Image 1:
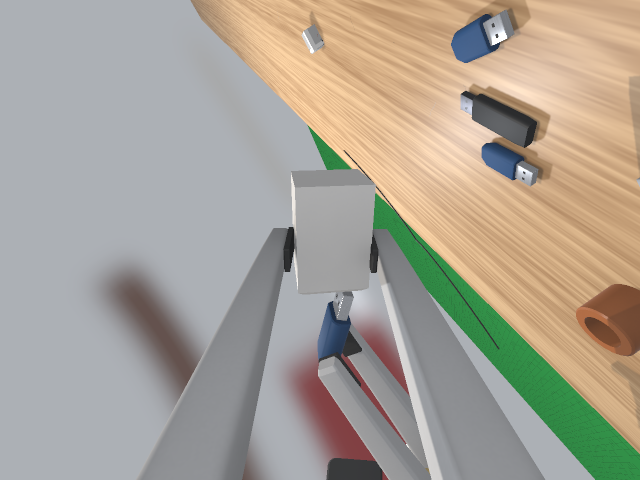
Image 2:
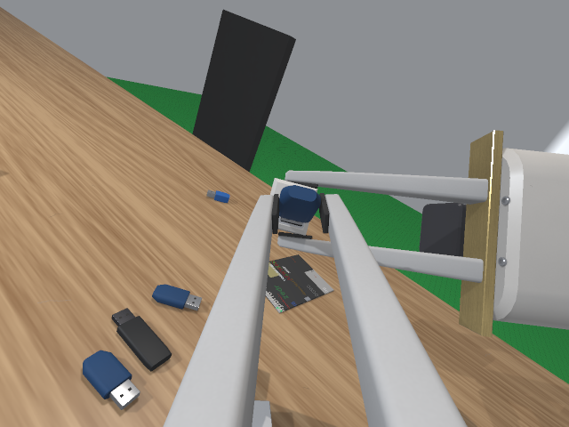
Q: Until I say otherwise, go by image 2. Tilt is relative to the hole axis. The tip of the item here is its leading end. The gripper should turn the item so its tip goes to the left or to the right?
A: So the tip goes to the right.
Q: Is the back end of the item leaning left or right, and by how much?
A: Right, 4°
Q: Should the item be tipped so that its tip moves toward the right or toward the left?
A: Its tip should move toward the right.
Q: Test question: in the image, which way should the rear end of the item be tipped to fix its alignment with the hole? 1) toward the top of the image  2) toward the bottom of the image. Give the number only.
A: 2
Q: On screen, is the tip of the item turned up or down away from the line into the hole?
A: down
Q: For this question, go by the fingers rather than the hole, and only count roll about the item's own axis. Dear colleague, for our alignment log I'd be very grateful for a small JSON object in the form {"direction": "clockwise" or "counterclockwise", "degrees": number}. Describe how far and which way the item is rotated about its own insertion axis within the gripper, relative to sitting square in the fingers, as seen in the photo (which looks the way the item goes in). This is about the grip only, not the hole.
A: {"direction": "clockwise", "degrees": 13}
